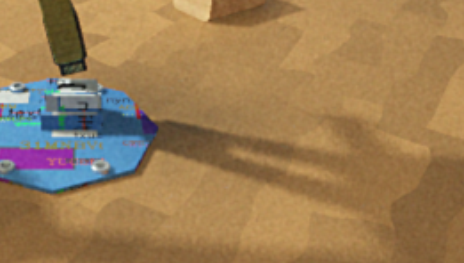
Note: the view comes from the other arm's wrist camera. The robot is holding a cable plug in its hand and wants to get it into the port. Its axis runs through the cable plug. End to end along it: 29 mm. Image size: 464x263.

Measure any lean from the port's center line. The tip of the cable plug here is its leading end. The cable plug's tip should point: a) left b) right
a
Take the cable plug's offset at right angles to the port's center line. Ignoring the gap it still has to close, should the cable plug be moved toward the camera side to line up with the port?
Yes
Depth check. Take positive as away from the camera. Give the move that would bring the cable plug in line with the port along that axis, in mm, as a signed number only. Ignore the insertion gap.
-6.1
